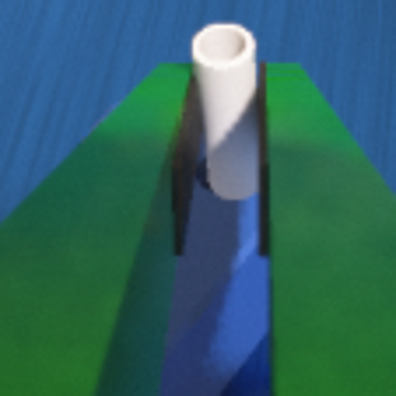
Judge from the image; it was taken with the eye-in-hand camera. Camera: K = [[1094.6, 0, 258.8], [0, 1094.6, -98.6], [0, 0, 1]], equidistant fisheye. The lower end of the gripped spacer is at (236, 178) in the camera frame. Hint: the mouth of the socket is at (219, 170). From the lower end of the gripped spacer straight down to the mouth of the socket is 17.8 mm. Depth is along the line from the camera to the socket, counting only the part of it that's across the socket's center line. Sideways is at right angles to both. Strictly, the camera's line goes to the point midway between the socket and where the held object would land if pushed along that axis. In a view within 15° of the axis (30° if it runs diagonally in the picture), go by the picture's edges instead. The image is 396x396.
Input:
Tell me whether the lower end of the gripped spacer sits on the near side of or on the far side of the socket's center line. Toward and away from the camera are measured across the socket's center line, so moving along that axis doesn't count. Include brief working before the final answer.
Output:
Tip at (236, 178), socket at (219, 170)
Gap along the axis ≈ 17.8 mm
Pushed straight in, it lands at (264, 244)
Its miss has a component of 85.5 px to the near side
Scale that way ≈ 5.67 px/mm
Offset = 85.5 / 5.67 = 15.1 mm
Final answer: Near side

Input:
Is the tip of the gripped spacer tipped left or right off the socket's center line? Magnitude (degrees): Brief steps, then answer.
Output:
Tip at (236, 178)
20 mm back along its center line: (225, 73)
If it were straight, that would be at (198, 85)
The difference has a component of 30.3 px right
At about 8.67 px/mm, that's 30.3 / 8.67 = 3.5 mm
Its rear end leans asin(3.5 / 20) = 10° that way, so its tip points left
Final answer: 10° left

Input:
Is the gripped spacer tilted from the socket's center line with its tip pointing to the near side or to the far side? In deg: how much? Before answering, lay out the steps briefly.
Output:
Tip at (236, 178)
20 mm back along its center line: (225, 73)
If it were straight, that would be at (198, 85)
The difference has a component of 2.6 px to the far side
At about 6.59 px/mm, that's 2.6 / 6.59 = 0.4 mm
Its rear end leans asin(0.4 / 20) = 1° that way, so its tip points to the near side
Final answer: 1° to the near side
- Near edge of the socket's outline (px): (226, 188)
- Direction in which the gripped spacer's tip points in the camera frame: [0.05, 0.79, 0.62]
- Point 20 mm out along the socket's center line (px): (185, 91)
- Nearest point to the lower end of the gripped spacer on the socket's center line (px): (189, 101)
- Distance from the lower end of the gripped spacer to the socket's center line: 15.2 mm
